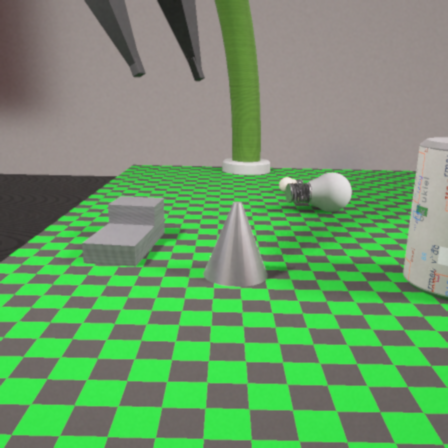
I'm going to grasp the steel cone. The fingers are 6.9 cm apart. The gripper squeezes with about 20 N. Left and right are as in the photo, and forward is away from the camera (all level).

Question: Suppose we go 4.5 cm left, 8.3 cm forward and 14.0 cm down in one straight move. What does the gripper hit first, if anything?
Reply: The stepped plastic block
